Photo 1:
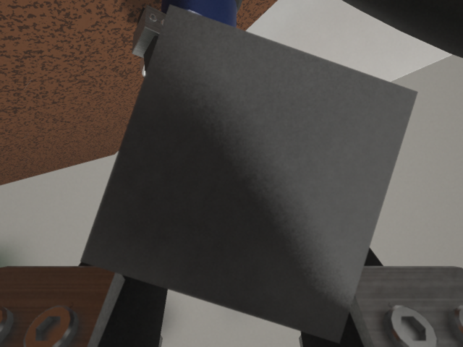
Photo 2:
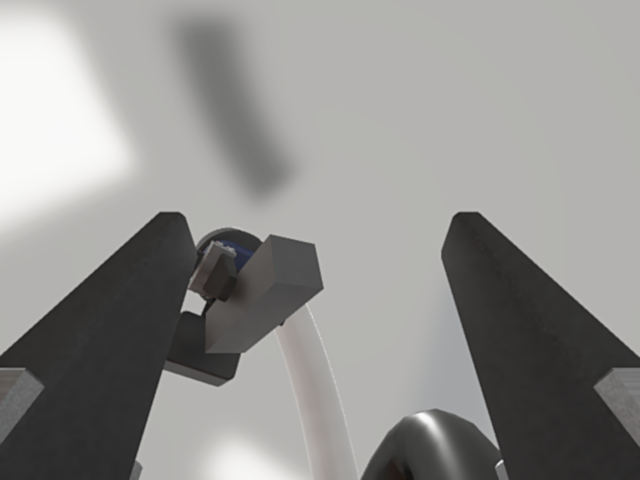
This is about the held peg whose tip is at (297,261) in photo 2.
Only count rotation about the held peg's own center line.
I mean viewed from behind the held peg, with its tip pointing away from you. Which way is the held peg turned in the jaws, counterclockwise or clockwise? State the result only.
Clockwise
